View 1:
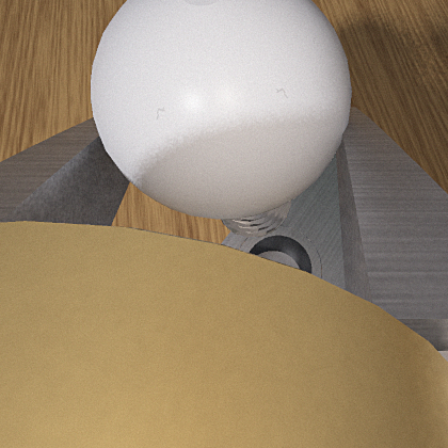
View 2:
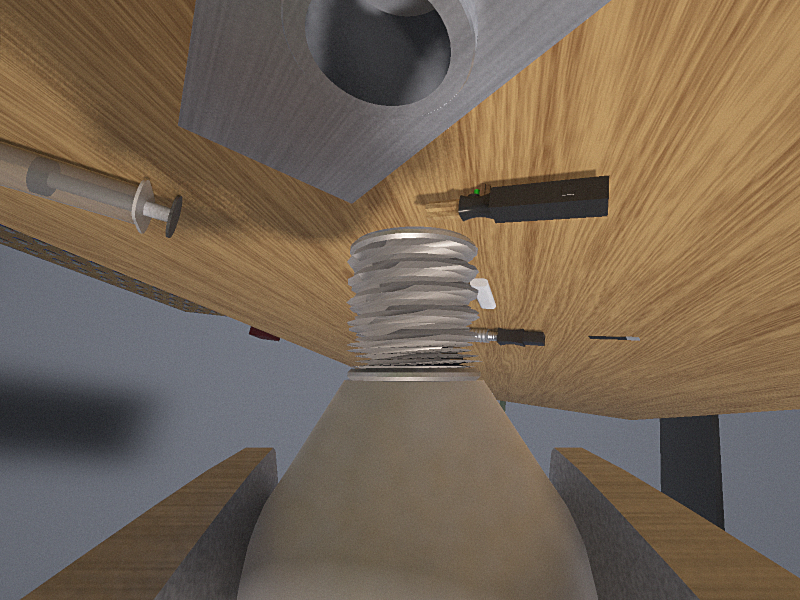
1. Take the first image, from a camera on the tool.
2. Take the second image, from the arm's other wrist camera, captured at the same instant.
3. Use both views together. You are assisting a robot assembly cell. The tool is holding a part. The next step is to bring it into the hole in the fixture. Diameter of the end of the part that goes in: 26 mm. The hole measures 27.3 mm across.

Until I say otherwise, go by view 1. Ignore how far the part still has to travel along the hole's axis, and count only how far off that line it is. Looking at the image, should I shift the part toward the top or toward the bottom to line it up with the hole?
Shift it toward the bottom of the image.
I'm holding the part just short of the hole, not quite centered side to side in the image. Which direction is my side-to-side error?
Leftward.
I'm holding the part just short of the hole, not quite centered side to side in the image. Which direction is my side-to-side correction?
Rightward.
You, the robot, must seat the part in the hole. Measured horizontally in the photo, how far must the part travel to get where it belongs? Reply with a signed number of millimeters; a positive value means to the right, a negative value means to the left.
+11.9 mm
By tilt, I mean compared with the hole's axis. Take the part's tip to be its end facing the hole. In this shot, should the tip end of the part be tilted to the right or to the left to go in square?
It should be tilted to the left.
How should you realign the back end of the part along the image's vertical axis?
Tilt it down
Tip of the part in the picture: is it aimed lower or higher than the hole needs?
lower
